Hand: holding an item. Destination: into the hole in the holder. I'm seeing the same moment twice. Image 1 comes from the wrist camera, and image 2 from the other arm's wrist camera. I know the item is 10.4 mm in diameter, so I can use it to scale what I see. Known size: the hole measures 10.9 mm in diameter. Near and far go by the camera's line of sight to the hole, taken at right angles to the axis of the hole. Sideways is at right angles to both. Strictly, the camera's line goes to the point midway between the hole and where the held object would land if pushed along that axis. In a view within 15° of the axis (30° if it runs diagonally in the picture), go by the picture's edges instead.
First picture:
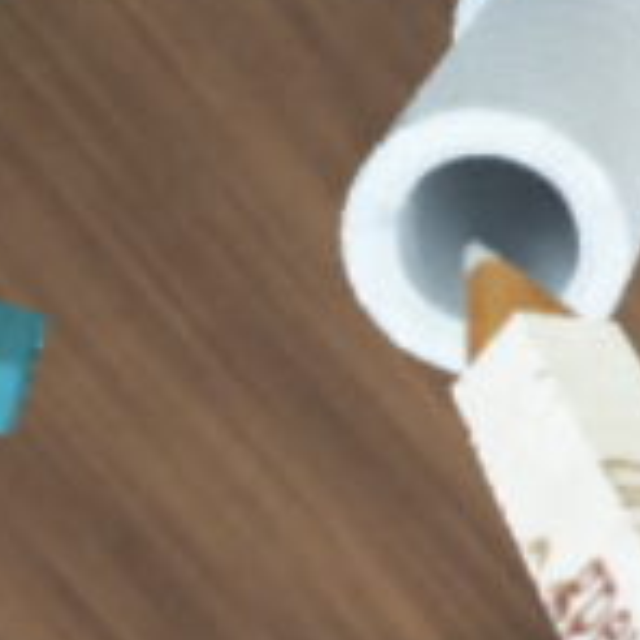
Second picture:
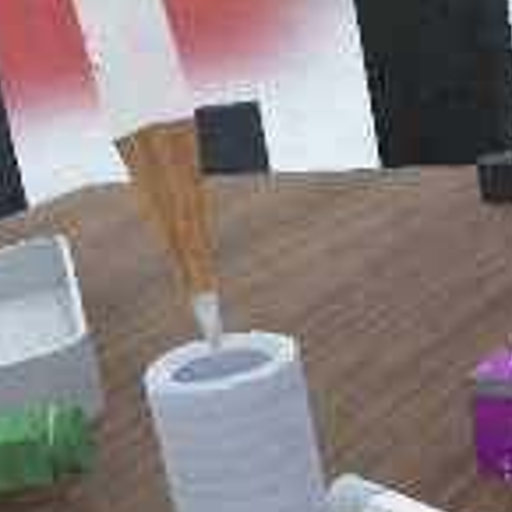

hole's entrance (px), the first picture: (484, 247)
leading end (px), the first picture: (473, 251)
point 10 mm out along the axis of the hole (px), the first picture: (449, 306)
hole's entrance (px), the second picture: (220, 358)
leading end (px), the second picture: (218, 351)
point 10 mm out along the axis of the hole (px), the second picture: (201, 269)
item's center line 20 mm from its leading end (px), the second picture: (166, 172)
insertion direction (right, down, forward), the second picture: [0.16, 0.89, 0.42]
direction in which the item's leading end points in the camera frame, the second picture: [0.28, 0.96, 0.10]
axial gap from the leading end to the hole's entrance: 1.0 mm
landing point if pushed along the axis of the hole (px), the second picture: (220, 359)
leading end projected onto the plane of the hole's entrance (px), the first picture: (477, 246)

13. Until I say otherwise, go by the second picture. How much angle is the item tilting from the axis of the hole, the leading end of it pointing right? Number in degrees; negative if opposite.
+4

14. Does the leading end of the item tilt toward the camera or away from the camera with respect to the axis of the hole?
toward
